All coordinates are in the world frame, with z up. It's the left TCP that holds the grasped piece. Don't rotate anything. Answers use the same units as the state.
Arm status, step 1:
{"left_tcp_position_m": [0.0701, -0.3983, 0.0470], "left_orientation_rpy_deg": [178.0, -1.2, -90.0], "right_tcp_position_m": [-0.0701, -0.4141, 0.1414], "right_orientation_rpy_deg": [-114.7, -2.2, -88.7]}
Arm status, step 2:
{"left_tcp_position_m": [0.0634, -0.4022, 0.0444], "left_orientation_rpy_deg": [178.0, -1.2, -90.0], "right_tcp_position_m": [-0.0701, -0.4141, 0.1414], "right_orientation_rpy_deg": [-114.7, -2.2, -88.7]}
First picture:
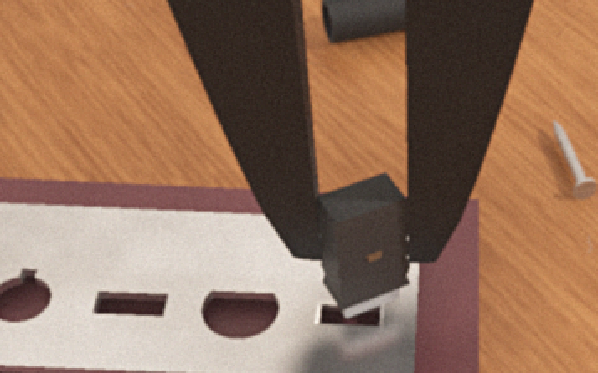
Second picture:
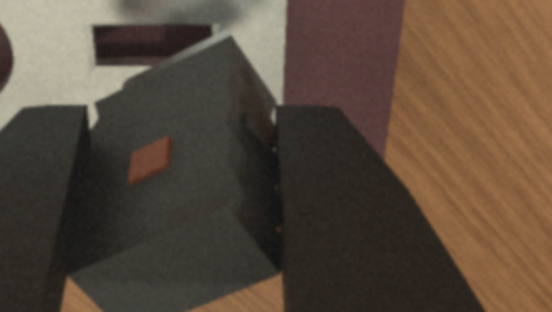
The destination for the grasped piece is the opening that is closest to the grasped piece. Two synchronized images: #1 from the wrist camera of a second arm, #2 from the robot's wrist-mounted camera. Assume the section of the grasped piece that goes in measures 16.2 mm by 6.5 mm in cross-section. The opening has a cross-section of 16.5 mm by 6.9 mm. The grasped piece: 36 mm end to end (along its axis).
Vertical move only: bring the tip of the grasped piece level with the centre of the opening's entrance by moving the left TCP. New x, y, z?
[0.0634, -0.4022, 0.0391]
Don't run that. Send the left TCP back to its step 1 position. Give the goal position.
[0.0701, -0.3983, 0.0470]
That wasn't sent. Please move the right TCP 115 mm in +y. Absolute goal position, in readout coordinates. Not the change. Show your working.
Now at [-0.0701, -0.4141, 0.1414]
Move by [0.0000, 0.1150, 0.0000]
x: -0.0701 + 0.0000 = -0.0701
y: -0.4141 + 0.1150 = -0.2991
z: 0.1414 + 0.0000 = 0.1414
=> [-0.0701, -0.2991, 0.1414]
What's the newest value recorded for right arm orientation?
[-114.7, -2.2, -88.7]
